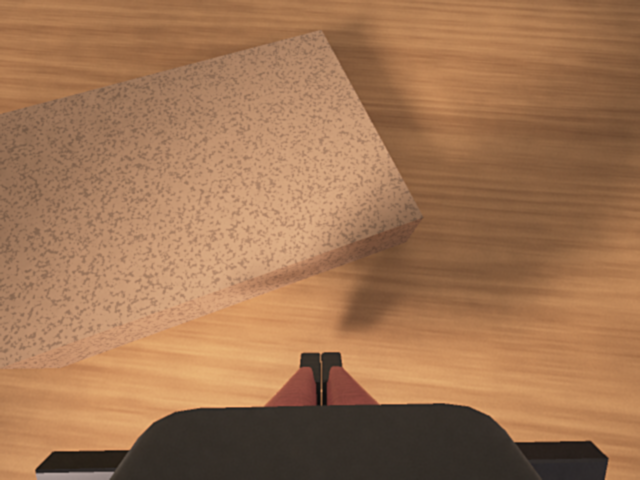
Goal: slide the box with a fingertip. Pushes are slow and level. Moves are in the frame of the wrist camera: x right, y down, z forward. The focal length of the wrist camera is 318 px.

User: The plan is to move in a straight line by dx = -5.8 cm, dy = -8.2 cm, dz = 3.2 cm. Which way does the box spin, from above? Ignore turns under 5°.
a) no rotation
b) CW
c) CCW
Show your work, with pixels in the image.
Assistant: The push goes from [321, 366] to [201, 172].
In the image, it goes mostly up.
The center of mass is at [205, 179].
The push's line passes through the center of mass.
Pushing up, through the center of mass, slides it with almost no turn.
Answer: a
